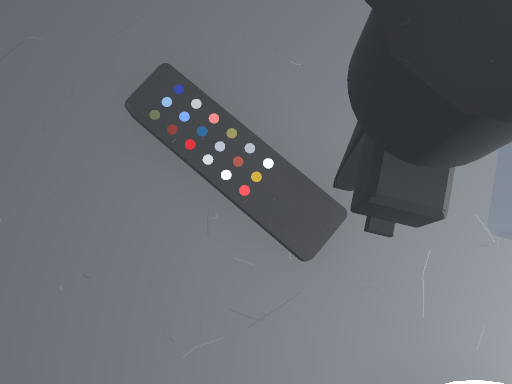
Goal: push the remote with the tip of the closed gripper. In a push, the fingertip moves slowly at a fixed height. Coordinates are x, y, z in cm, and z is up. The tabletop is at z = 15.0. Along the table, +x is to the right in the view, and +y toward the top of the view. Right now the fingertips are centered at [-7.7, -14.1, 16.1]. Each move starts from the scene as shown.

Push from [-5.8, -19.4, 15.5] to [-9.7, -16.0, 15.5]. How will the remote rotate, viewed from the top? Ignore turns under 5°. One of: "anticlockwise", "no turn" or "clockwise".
no turn

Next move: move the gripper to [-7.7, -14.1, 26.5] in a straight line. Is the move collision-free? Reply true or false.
true

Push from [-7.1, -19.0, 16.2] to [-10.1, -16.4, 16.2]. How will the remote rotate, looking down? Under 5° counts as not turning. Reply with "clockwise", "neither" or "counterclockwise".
neither

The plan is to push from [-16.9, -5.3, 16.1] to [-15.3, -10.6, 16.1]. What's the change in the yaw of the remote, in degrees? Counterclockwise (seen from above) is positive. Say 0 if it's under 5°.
10

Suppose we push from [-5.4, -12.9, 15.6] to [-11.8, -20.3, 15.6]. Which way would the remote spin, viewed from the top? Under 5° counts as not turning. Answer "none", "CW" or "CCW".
CW

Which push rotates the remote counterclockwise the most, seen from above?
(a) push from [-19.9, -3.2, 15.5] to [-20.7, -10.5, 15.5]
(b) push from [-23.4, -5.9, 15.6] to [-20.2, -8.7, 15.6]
(a)

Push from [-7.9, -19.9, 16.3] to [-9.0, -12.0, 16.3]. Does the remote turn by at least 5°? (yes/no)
yes

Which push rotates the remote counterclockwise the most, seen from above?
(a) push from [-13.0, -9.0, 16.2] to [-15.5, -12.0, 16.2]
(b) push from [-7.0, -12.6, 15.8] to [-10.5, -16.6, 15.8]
(a)

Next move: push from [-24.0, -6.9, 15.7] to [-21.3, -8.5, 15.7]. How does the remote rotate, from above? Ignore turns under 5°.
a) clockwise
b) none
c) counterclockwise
b

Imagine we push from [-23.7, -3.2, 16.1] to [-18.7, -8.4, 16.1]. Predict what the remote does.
It slides along with almost no turn.
